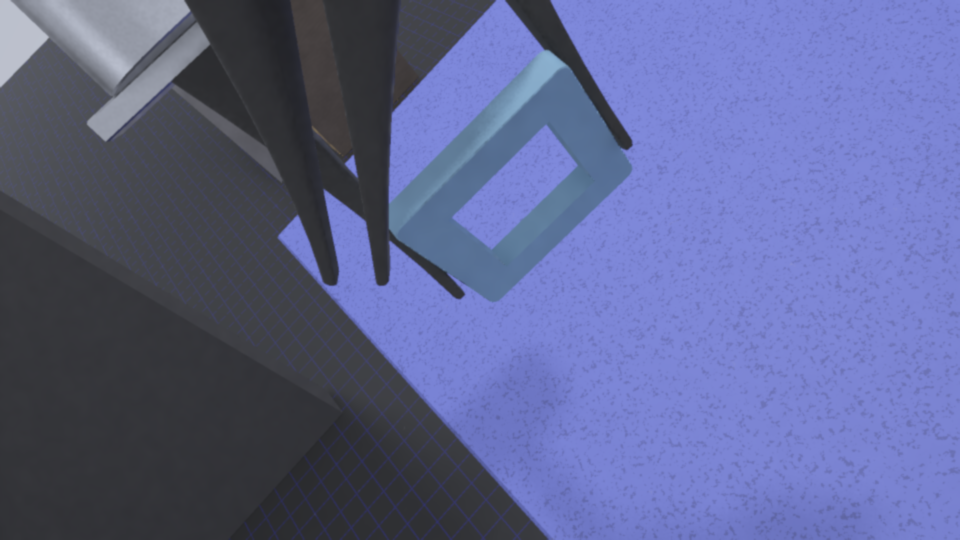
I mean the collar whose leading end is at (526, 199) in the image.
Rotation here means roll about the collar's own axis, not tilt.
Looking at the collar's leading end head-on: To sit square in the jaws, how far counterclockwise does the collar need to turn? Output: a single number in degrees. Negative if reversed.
-4
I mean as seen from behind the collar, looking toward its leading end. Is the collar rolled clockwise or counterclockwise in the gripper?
Clockwise
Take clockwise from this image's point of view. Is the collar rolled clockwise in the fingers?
No
